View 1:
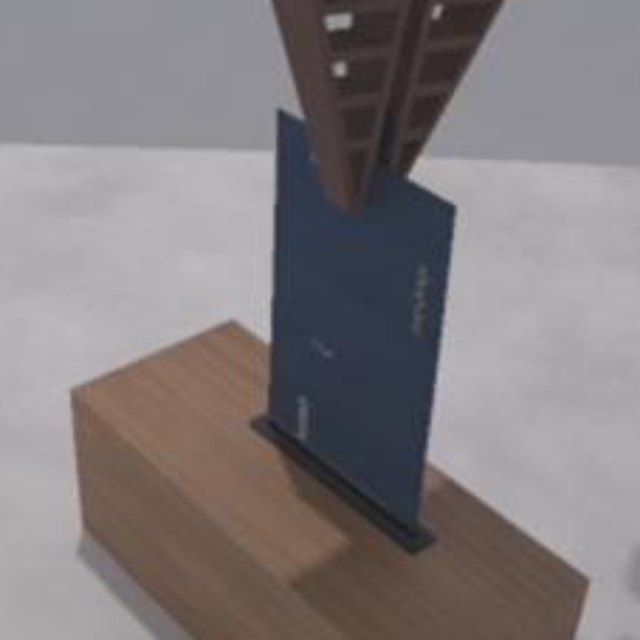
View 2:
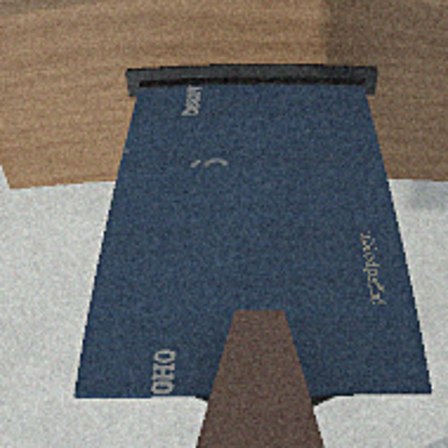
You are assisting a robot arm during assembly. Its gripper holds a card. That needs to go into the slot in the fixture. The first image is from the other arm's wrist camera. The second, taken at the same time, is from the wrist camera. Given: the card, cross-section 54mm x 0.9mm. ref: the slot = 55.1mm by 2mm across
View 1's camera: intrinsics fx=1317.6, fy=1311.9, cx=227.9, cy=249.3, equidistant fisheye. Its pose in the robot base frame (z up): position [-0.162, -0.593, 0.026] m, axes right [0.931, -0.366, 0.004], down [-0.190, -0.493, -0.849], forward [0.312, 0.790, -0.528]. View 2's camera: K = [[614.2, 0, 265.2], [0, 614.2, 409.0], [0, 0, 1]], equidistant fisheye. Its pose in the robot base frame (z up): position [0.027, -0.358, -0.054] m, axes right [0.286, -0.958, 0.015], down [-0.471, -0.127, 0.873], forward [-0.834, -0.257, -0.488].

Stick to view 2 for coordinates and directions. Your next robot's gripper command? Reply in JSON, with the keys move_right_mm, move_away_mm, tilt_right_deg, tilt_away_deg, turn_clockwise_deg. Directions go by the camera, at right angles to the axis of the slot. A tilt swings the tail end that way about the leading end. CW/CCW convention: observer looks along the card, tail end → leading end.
{"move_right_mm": 0.1, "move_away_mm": 0.0, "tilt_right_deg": 0, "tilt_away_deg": 0, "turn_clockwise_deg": 0}
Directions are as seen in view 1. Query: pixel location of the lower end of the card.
(339, 467)
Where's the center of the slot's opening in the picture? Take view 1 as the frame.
(338, 476)
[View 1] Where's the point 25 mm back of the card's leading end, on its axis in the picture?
(345, 386)
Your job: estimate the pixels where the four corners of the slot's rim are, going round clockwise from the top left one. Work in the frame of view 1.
(265, 423), (271, 420), (418, 535), (412, 538)
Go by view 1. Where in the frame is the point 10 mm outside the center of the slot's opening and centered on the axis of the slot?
(341, 445)
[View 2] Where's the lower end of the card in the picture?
(251, 85)
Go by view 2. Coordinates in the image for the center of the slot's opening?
(251, 79)
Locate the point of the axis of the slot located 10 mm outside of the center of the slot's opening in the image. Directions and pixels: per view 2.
(251, 100)
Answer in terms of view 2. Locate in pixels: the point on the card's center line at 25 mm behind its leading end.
(251, 144)
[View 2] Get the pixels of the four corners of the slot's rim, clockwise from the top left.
(140, 80), (363, 78), (362, 85), (140, 87)
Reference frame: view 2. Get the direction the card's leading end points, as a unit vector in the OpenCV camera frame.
[-0.02, -0.87, 0.49]
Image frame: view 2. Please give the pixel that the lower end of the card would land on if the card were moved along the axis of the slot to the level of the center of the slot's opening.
(251, 79)
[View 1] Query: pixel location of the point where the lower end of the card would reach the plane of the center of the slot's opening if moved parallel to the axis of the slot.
(338, 476)
